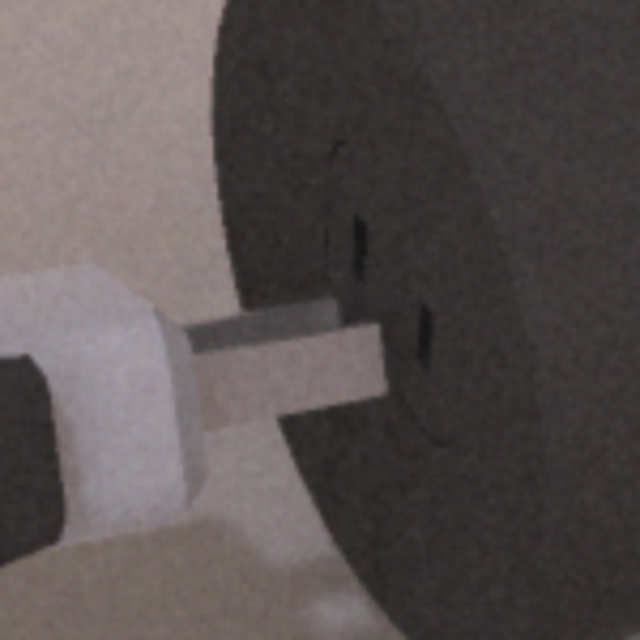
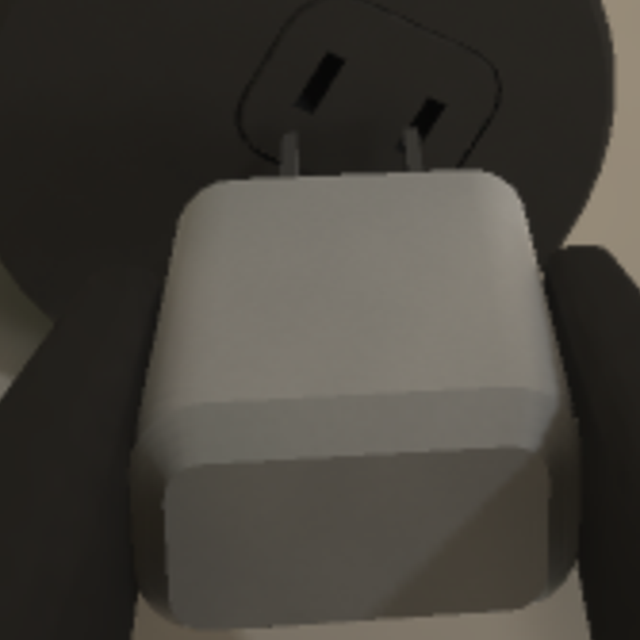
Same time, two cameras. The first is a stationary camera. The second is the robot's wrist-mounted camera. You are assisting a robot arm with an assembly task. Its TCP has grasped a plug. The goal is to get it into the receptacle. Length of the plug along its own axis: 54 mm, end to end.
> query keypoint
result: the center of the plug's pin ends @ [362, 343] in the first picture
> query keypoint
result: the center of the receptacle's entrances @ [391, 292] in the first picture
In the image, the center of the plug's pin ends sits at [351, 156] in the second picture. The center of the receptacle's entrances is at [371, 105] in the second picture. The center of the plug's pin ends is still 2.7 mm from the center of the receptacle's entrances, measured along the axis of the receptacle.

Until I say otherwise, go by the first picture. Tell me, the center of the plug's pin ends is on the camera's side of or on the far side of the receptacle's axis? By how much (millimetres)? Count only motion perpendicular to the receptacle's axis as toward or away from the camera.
Far side, 3.6 mm
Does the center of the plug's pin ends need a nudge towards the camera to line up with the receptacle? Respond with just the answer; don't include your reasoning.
Yes
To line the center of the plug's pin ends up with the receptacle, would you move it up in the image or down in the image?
Up
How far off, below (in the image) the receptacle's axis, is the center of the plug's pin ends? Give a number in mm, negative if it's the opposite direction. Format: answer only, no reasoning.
3.5
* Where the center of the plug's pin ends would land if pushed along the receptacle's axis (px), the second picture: [348, 142]
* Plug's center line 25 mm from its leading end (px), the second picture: [354, 293]
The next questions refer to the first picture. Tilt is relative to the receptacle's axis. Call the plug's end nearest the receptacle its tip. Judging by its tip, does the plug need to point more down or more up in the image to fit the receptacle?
up
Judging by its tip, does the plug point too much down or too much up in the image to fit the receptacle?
down
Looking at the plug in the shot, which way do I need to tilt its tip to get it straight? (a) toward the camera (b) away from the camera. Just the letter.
b
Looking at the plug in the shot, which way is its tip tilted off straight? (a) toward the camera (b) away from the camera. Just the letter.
a
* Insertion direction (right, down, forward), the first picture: [0.89, -0.24, 0.39]
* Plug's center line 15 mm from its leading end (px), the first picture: [199, 374]
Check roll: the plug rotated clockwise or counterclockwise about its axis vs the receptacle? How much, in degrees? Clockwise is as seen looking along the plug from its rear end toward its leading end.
Counterclockwise, 31 degrees
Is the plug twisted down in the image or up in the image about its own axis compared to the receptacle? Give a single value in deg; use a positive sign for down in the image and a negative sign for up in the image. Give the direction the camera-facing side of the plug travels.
-31
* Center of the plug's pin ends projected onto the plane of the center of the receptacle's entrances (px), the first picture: [389, 334]
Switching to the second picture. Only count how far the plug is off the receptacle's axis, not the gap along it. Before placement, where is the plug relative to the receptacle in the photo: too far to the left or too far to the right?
It's too far to the left.
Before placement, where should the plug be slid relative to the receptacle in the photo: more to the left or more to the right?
It should be slid more to the right.
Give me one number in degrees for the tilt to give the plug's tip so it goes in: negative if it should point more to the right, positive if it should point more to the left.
+5°
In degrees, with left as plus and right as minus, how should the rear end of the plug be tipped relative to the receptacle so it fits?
-5°
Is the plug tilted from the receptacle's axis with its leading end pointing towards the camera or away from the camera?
Away
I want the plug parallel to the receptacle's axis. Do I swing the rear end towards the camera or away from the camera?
Away
